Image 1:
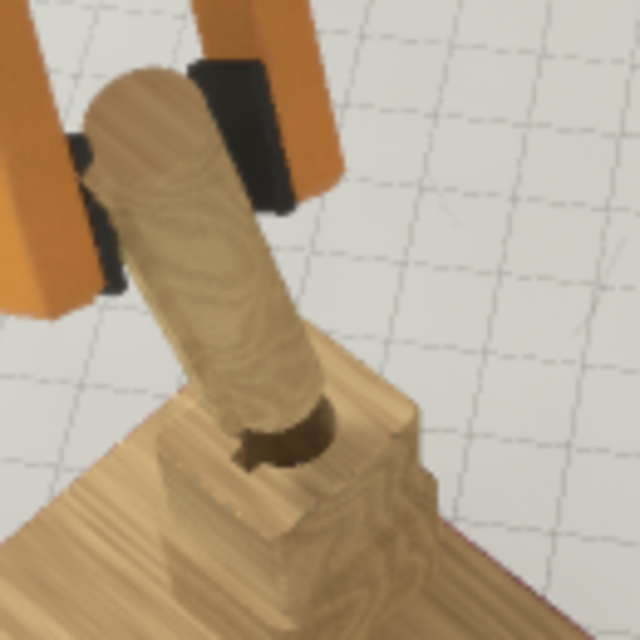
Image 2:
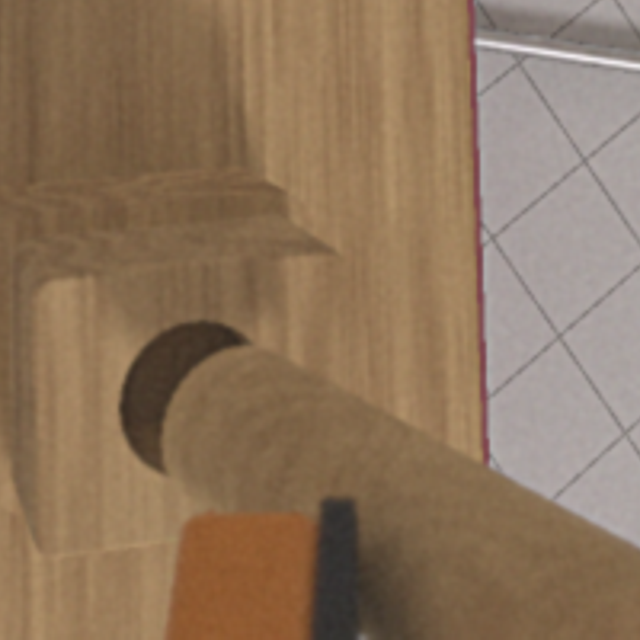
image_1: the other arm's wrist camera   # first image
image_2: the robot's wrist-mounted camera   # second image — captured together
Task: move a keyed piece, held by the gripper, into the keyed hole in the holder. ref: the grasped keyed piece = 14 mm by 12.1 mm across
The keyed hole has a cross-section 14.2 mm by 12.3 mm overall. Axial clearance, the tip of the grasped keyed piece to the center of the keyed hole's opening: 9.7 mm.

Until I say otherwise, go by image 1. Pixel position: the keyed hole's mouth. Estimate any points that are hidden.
[286, 423]
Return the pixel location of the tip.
[272, 384]
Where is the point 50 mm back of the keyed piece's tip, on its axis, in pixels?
[154, 144]
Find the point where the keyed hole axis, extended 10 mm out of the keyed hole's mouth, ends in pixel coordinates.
[280, 375]
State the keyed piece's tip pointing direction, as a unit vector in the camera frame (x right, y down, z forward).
[0.19, 0.34, 0.92]
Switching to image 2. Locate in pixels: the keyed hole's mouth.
[195, 399]
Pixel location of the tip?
[237, 428]
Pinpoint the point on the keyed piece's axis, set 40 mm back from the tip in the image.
[517, 610]
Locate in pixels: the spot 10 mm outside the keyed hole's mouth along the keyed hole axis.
[221, 432]
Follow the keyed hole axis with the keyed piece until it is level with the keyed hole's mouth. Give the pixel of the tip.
[211, 397]
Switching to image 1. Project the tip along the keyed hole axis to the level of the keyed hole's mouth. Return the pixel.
[279, 430]
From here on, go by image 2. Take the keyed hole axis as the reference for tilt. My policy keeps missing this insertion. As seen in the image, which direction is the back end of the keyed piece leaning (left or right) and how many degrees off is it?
Right, 11 degrees
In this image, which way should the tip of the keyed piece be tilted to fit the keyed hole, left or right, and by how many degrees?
Right, 11 degrees
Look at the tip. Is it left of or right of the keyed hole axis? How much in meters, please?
right, 0.001 m
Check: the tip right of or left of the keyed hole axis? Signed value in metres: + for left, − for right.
-0.001
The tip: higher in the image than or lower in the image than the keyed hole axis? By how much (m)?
0.000 m
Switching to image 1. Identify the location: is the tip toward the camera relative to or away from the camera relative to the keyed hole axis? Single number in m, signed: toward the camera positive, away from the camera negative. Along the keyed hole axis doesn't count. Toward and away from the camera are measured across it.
0.001
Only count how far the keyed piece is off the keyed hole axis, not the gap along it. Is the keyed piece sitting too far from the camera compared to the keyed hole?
No
